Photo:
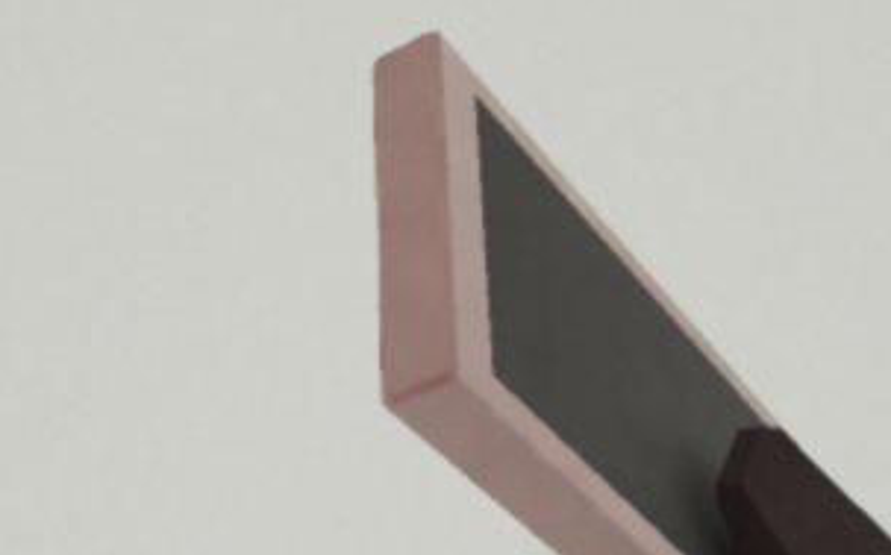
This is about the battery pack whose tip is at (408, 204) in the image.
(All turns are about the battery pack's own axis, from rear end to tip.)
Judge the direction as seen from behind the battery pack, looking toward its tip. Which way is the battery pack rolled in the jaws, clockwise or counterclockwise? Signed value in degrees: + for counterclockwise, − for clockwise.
-17.5
